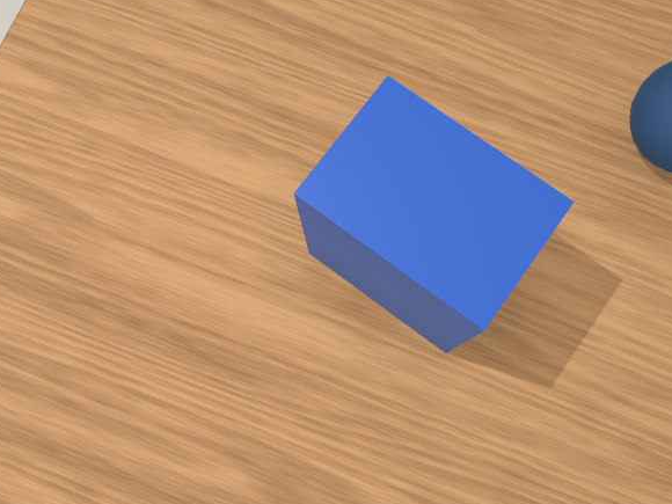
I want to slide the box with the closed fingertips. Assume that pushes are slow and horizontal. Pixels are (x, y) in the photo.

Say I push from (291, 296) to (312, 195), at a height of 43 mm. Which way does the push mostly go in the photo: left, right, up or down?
up

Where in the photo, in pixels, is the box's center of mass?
(420, 231)

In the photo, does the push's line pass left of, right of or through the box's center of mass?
Left of it

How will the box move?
It slides, and turns clockwise by about 30° (seen from above).
